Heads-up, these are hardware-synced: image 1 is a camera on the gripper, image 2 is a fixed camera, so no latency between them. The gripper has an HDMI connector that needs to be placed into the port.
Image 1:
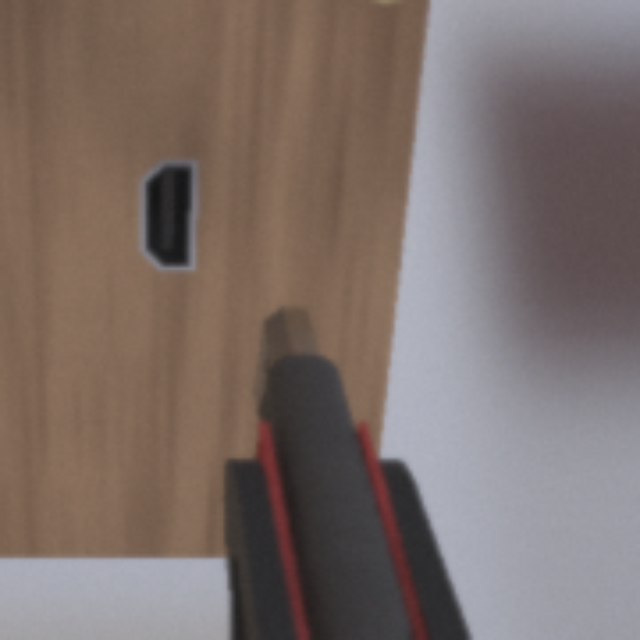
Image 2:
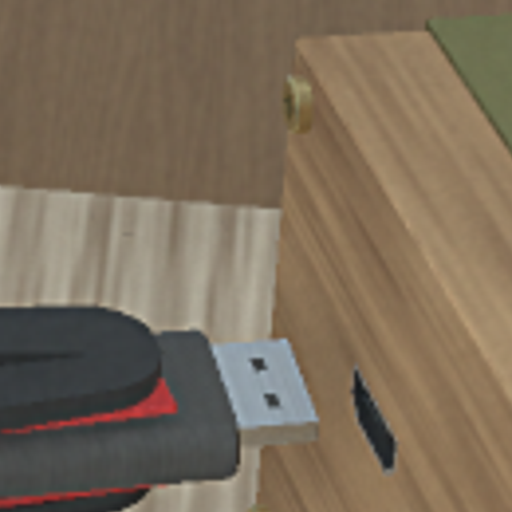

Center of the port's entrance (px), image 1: [168, 216]
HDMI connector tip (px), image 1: [278, 356]
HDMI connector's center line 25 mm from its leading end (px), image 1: [327, 585]
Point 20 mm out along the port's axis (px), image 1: [186, 360]
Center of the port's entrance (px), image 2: [373, 425]
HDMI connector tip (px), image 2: [302, 396]
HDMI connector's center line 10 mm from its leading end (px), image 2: [210, 403]
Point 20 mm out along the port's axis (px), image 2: [199, 442]
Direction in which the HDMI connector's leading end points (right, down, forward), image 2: [0.95, -0.10, 0.29]
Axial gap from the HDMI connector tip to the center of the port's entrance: 11.7 mm
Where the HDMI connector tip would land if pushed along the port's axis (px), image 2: [407, 385]
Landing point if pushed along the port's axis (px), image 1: [260, 274]
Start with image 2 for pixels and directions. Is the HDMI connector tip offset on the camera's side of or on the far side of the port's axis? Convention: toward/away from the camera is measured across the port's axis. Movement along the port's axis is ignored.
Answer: Camera's side
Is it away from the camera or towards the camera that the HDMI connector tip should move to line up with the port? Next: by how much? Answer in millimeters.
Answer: Away, 13.5 mm
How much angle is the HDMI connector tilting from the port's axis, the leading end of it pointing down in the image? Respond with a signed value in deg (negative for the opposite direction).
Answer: 1
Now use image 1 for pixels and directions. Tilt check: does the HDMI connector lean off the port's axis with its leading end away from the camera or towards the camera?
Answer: Away
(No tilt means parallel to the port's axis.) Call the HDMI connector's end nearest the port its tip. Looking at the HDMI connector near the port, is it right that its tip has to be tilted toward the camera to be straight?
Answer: Yes
